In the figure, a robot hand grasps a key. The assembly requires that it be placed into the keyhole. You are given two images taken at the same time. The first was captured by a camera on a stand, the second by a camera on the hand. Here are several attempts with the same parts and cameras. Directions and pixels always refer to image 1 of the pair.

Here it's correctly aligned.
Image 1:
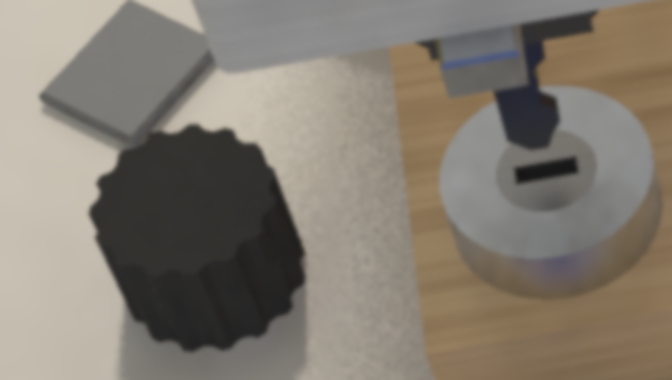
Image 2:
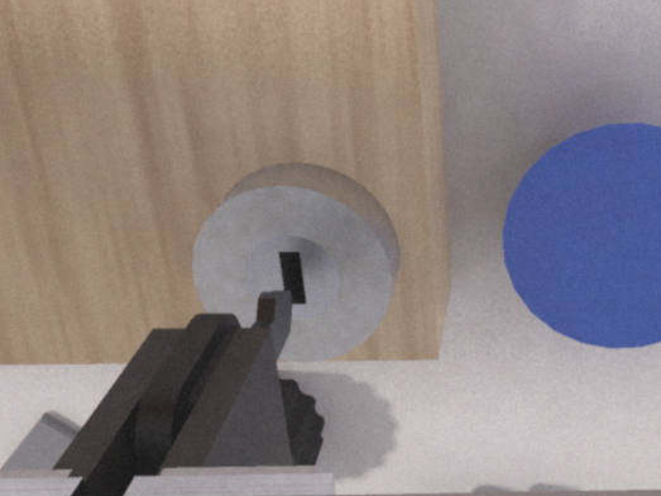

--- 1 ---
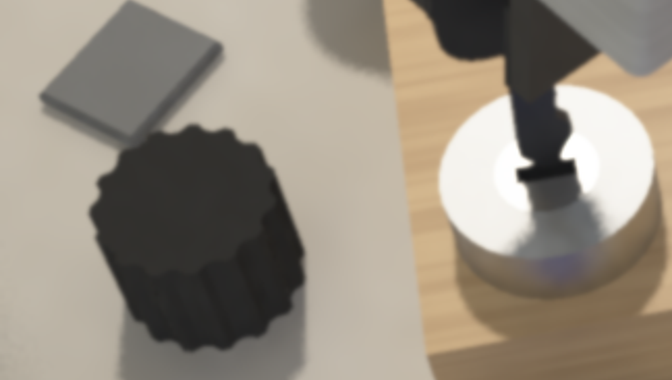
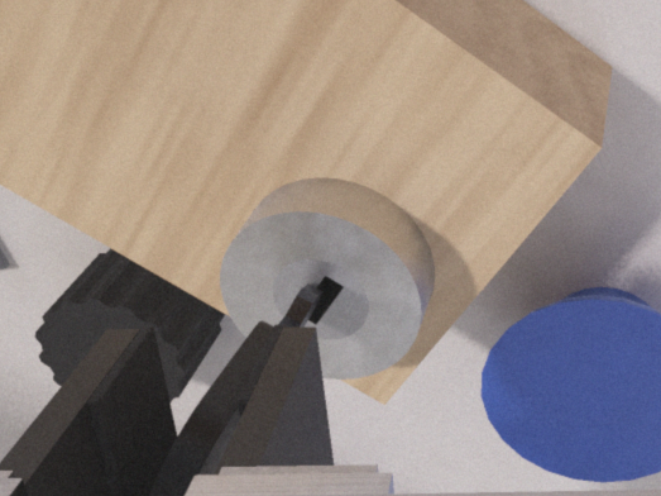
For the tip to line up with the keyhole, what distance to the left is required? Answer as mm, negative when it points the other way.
0.7
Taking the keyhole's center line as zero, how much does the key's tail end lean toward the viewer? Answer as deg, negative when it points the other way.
-3
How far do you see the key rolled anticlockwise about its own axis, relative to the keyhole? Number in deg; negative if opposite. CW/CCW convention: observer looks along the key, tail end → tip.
8
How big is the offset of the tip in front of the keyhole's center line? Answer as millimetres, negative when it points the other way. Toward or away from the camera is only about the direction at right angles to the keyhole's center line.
-1.5
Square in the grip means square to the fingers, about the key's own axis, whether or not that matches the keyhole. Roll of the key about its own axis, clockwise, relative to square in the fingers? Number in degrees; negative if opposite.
29
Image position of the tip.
(548, 159)
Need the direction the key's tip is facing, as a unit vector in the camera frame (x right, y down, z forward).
[-0.03, 0.61, 0.79]
